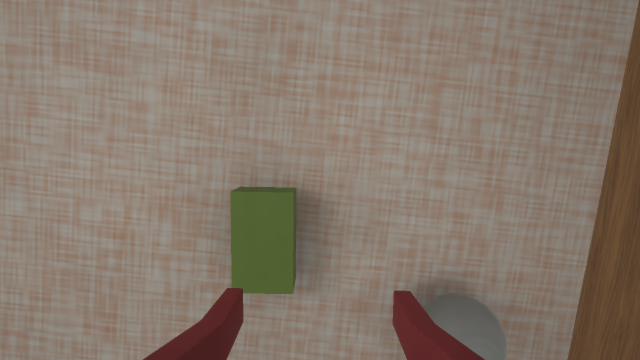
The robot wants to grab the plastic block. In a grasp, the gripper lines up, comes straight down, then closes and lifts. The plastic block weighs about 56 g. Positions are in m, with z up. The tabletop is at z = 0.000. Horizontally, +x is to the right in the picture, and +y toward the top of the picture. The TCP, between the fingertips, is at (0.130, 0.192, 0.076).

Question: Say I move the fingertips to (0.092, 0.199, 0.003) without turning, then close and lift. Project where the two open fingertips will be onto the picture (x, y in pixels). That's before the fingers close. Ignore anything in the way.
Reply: (213, 244) and (315, 245)

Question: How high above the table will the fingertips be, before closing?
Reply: 0.003 m

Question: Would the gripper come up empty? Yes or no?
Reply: No
